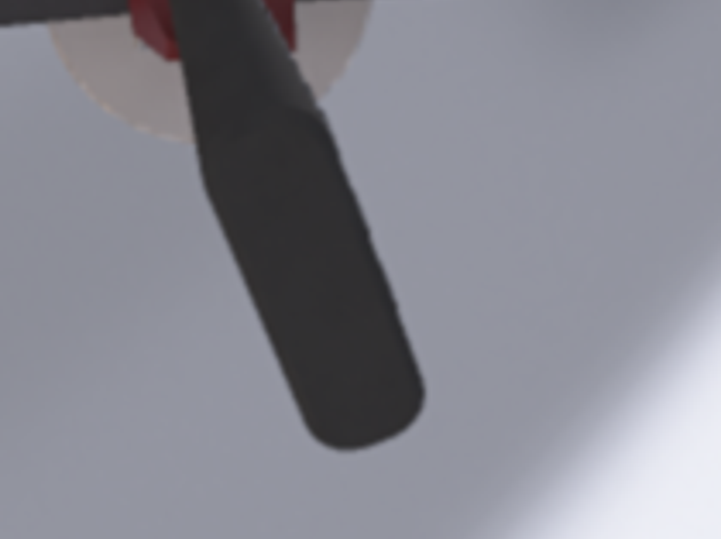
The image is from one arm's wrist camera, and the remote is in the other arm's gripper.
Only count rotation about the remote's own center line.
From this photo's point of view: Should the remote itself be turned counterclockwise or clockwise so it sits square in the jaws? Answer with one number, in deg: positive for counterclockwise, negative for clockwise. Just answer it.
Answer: -18
